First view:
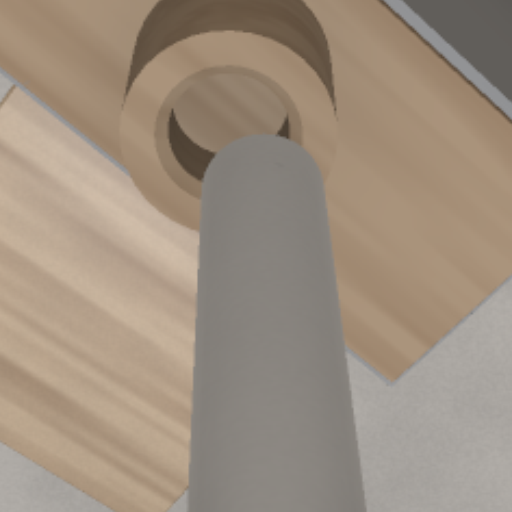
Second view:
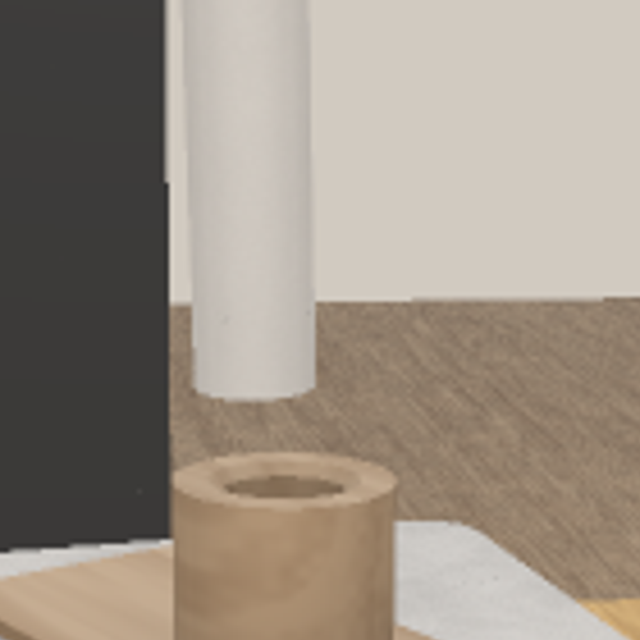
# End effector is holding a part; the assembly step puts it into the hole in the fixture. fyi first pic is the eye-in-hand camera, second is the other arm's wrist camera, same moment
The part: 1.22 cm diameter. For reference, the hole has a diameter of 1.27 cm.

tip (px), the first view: (262, 192)
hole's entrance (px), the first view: (228, 137)
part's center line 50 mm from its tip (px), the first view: (273, 451)
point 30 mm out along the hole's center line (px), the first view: (222, 270)
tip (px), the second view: (255, 385)
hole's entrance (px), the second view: (284, 479)
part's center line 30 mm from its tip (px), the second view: (247, 82)
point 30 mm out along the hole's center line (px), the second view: (286, 178)
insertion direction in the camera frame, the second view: [-0.02, 0.97, 0.24]
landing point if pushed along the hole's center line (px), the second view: (255, 471)
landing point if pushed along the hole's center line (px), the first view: (263, 156)

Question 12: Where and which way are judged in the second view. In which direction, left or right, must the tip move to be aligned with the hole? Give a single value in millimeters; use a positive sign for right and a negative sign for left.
+3.0

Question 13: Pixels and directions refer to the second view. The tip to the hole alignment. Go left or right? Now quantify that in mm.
right, 3.0 mm

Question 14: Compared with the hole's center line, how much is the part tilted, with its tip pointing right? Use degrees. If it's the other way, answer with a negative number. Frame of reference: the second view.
+2

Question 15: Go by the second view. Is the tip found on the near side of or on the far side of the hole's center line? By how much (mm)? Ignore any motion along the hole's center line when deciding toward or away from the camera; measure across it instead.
far side, 2.8 mm

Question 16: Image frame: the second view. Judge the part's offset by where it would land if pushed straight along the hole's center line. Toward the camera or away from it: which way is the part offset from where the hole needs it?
Away

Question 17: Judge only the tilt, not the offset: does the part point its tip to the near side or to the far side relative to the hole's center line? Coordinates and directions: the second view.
far side

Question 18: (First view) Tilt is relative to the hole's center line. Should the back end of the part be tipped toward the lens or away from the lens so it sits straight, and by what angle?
Away from the lens, 3°

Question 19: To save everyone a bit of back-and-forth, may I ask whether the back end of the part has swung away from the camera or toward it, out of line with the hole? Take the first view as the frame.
Toward
